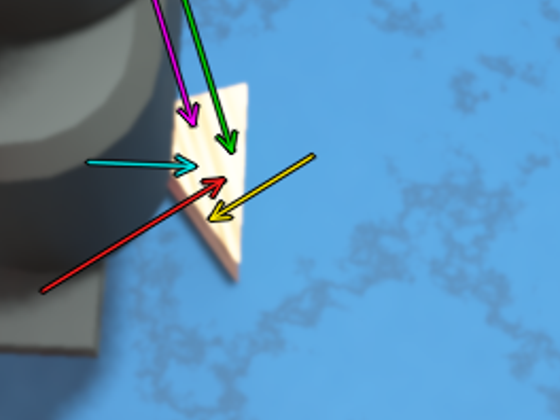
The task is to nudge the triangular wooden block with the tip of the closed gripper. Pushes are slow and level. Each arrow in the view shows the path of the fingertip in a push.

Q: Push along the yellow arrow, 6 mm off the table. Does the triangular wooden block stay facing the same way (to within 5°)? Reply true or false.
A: false
